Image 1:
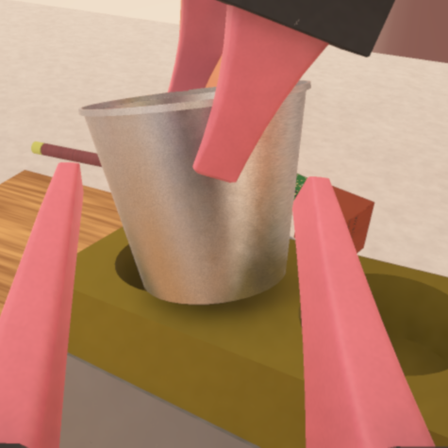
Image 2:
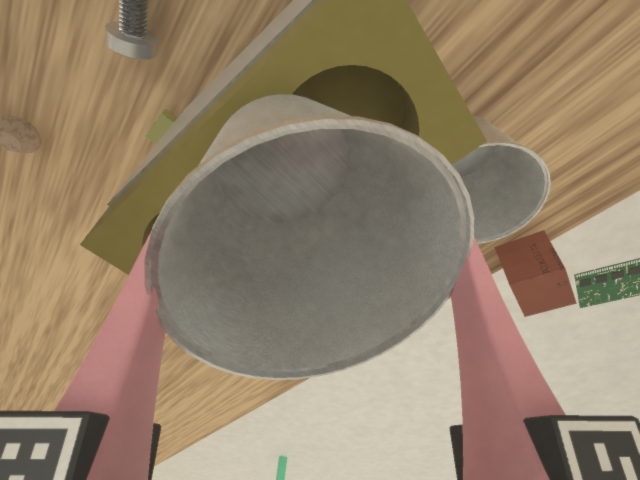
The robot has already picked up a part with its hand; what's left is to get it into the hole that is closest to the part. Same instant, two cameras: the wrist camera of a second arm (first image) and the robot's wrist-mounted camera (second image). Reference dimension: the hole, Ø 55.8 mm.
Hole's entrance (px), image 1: (181, 256)
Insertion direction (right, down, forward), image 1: [0.07, 0.92, 0.38]

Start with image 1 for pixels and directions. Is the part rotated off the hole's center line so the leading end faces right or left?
Right

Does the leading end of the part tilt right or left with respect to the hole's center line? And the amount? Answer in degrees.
2° right

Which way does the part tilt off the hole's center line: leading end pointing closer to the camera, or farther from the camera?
Closer

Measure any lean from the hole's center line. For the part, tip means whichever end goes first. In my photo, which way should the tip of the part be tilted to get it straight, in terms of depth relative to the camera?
Away from the camera
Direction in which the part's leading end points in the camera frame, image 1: [0.11, 0.97, 0.22]
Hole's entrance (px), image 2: (347, 142)
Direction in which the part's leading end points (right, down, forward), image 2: [-0.22, -0.58, 0.78]
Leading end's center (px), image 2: (283, 165)
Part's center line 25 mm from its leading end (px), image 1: (207, 209)
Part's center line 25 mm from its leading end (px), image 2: (294, 197)
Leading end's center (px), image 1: (214, 273)
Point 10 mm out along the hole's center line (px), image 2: (350, 153)
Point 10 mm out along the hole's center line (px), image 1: (179, 235)
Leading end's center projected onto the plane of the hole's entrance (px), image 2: (284, 160)
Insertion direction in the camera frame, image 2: [-0.05, -0.60, 0.80]

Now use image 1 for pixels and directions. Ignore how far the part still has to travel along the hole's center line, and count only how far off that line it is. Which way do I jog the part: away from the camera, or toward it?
away

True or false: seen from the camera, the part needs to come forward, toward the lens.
False
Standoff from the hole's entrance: 4.7 mm
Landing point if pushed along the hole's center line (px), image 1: (214, 283)
